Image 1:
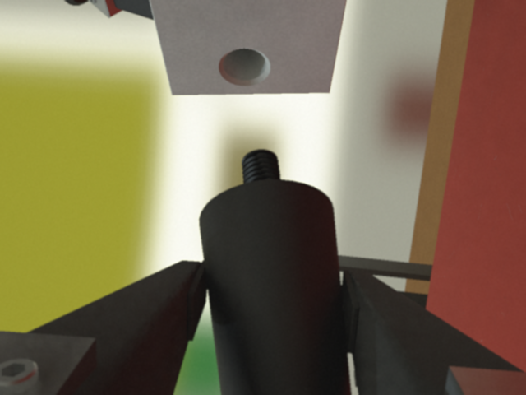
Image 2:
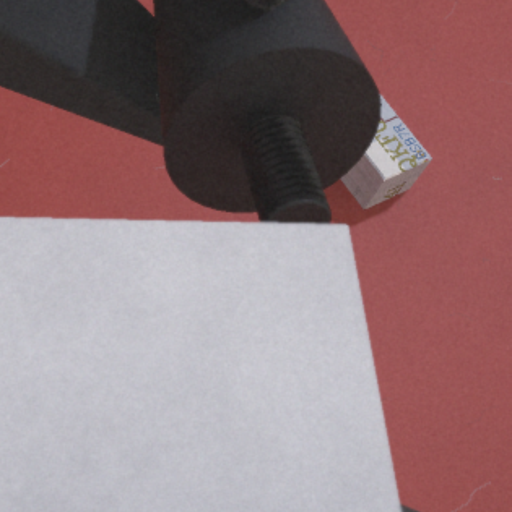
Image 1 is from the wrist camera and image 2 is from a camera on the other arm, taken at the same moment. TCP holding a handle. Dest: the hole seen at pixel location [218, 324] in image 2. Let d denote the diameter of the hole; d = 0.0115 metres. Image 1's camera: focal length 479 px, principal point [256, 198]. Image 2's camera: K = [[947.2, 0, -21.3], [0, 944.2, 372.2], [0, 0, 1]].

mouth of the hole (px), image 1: [244, 68]
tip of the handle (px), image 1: [259, 160]
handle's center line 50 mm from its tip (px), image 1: [281, 347]
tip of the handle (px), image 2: [297, 225]
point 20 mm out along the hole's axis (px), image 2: [207, 207]
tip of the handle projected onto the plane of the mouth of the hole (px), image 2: [315, 342]
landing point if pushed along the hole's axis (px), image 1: [258, 101]
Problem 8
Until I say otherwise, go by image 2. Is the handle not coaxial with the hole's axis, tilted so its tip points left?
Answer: no
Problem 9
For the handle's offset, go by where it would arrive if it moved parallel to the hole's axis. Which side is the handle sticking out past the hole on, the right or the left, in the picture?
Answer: right
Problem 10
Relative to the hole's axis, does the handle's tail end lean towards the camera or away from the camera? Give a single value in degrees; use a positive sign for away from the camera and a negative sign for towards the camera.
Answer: 3
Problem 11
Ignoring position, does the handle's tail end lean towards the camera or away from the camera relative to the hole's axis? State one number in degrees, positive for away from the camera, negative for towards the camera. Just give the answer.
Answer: 3
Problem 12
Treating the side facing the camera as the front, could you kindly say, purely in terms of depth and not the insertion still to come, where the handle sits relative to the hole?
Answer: Behind it
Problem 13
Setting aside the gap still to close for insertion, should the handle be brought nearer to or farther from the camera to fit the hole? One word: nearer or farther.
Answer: nearer
